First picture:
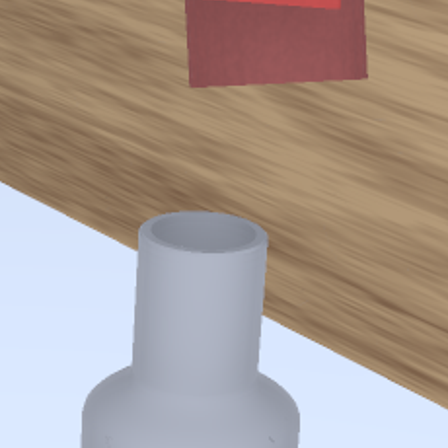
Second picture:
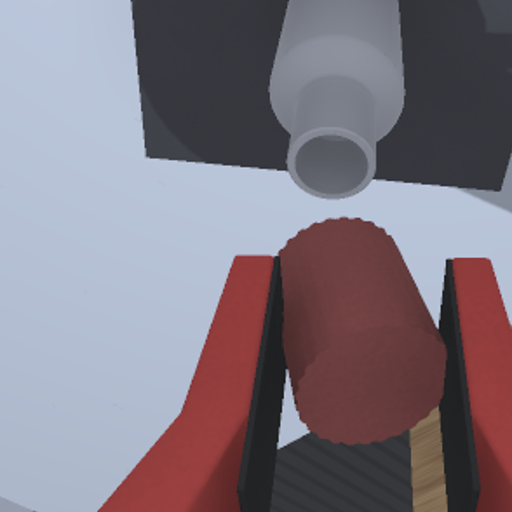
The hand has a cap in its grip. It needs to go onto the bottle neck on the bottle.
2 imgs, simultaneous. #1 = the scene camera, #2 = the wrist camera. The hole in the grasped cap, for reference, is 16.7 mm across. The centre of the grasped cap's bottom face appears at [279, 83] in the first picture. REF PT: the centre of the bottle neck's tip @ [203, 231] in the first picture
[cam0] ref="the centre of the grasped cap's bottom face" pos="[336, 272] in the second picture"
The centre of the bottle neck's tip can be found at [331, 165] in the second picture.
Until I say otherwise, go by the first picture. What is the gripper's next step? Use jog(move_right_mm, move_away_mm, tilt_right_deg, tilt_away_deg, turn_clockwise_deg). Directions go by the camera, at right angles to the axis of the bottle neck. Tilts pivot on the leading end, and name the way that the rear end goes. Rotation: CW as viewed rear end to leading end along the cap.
jog(-7.9, -1.5, 7, -14, 0)
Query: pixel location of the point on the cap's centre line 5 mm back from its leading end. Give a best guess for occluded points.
[276, 42]
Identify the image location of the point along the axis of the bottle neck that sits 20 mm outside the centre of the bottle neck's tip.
[214, 73]
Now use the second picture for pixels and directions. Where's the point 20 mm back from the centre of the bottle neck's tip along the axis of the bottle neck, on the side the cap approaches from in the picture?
[325, 241]
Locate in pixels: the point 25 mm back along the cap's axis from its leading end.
[374, 383]
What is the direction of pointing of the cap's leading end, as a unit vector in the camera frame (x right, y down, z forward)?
[-0.27, -0.50, 0.82]
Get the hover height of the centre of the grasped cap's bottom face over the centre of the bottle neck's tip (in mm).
19.0 mm
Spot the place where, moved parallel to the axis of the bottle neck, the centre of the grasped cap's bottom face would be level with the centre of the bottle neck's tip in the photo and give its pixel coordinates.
[341, 200]
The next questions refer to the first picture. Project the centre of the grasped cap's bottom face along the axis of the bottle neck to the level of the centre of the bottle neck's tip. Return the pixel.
[267, 231]
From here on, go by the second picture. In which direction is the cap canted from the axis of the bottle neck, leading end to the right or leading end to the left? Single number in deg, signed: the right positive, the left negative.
-13
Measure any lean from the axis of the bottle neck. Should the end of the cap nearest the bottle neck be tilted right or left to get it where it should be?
right
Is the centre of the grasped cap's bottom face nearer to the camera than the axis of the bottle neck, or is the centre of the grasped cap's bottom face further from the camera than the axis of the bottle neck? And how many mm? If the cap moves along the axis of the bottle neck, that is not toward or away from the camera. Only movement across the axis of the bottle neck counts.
Further, 7.7 mm
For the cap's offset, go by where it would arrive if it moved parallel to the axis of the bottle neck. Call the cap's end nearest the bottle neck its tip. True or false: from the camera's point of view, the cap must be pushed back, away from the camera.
False
